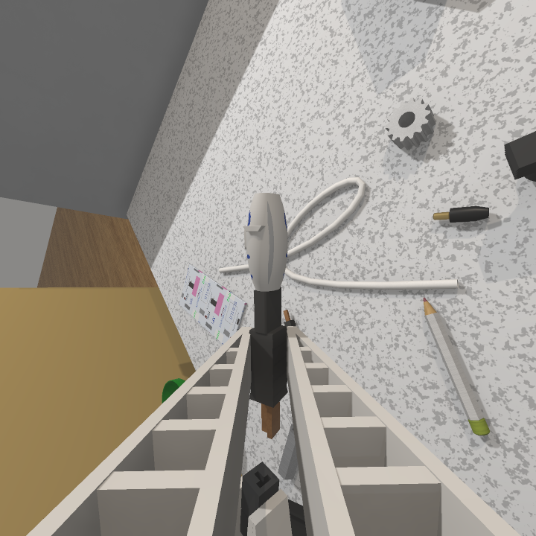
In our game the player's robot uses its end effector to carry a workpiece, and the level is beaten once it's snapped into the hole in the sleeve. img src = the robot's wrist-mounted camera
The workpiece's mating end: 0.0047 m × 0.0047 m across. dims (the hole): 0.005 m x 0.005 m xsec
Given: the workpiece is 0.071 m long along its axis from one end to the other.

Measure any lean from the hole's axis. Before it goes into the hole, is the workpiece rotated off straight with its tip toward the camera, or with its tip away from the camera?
It's rotated with its tip toward the camera.
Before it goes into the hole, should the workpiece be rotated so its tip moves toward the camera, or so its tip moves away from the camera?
It should be rotated so its tip moves away from the camera.
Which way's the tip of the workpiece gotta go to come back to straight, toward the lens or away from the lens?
Away
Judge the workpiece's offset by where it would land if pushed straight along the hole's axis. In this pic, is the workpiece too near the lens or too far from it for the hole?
Too near
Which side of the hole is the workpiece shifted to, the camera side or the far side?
The camera side, 3.0 mm.
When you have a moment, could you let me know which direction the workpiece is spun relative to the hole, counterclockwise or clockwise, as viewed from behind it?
Counterclockwise
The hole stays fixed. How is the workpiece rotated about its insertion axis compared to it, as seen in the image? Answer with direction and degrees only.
counterclockwise 16 degrees
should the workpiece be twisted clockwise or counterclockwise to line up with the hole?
clockwise
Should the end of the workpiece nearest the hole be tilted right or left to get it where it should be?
left
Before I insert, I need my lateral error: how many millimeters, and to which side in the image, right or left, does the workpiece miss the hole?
1.8 mm, right
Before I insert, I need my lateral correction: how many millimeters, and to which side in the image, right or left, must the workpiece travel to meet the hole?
1.8 mm, left
